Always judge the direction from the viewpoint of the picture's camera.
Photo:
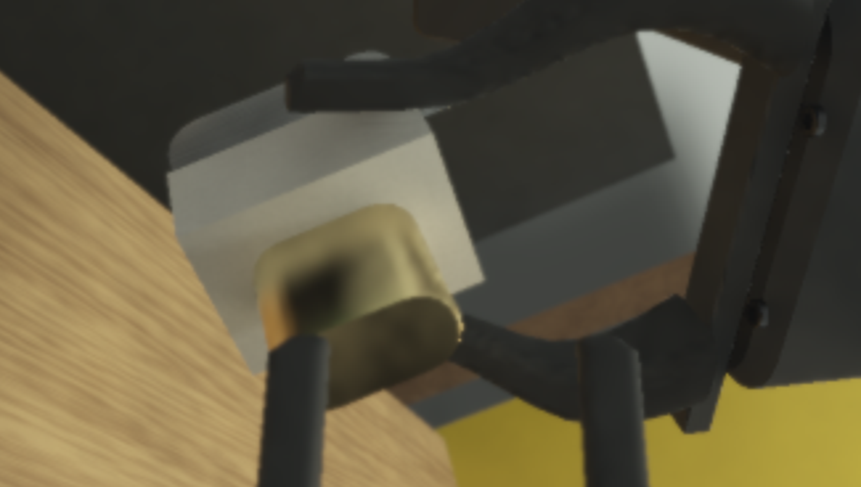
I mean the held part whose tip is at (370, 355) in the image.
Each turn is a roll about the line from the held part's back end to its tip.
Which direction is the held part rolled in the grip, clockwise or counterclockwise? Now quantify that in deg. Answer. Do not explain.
22.8 deg counterclockwise

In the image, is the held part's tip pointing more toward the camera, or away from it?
toward
